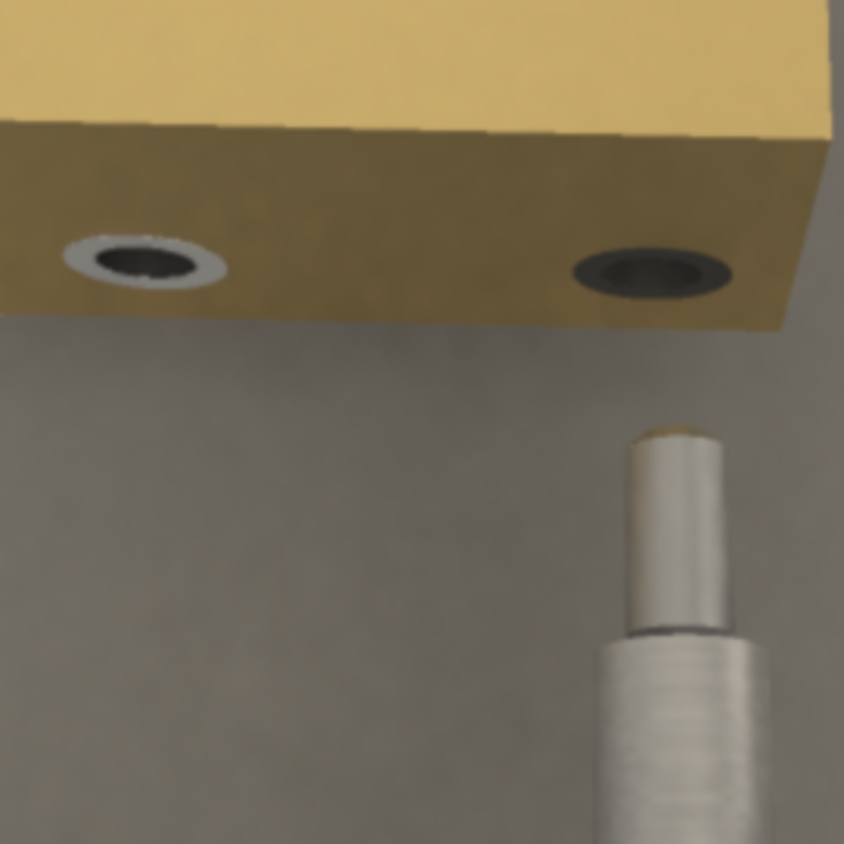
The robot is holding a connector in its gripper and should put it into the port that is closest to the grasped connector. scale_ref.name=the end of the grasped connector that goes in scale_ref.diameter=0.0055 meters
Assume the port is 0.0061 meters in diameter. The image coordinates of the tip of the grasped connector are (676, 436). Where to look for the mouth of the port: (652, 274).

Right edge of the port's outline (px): (703, 274)
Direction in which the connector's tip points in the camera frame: [0.00, -0.86, 0.52]
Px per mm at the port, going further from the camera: 5.5
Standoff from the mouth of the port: 0.012 m
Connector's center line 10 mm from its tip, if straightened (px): (675, 634)
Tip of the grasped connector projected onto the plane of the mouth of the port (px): (678, 222)

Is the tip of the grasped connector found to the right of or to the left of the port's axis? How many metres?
0.001 m right

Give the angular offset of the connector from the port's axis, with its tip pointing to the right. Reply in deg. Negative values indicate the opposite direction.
-1

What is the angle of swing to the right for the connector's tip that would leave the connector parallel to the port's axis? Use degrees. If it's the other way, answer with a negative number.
1

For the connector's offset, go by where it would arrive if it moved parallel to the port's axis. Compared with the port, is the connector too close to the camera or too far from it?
Too close

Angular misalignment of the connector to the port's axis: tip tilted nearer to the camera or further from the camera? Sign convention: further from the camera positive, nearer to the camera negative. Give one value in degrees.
2
